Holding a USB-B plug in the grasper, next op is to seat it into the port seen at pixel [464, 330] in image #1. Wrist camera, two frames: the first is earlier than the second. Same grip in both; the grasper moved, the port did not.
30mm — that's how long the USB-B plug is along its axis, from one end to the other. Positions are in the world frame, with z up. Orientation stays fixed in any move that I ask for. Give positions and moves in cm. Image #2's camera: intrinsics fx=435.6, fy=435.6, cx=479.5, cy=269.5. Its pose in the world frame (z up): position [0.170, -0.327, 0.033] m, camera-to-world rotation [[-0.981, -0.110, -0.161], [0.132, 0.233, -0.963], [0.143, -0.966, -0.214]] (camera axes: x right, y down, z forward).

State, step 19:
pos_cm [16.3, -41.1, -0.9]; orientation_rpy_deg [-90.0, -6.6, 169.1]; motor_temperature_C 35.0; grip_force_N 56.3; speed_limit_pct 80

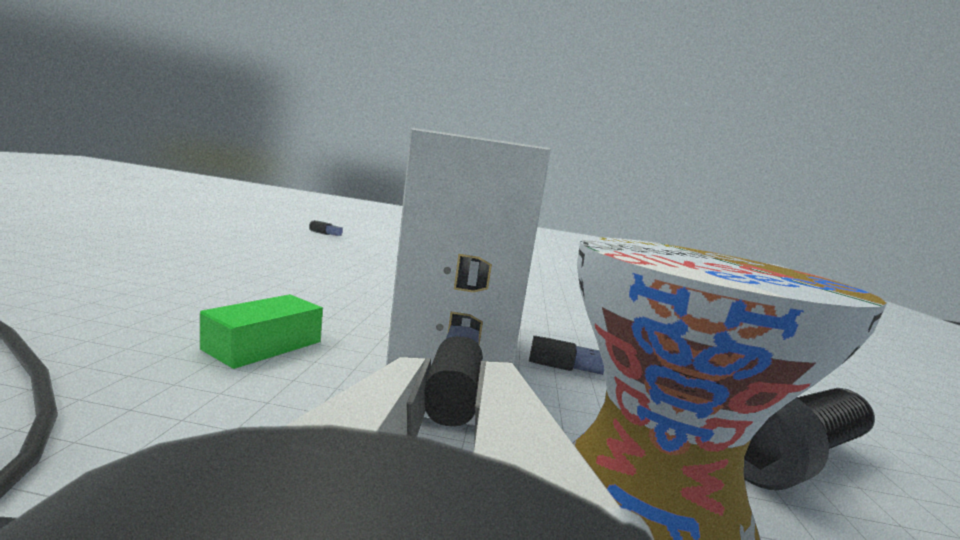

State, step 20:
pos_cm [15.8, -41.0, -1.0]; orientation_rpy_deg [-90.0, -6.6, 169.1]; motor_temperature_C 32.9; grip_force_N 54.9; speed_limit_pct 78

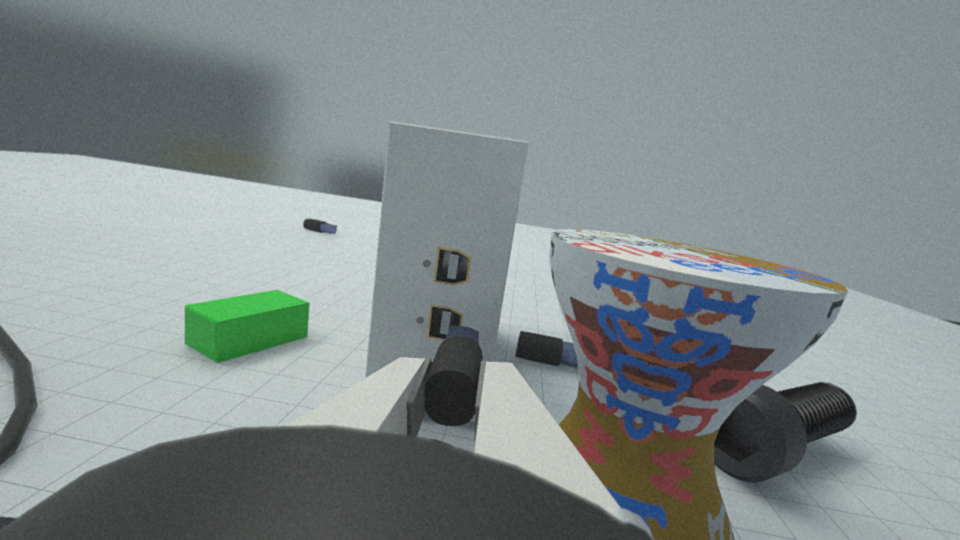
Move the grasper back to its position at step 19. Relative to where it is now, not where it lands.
[0.5, -0.1, 0.1]
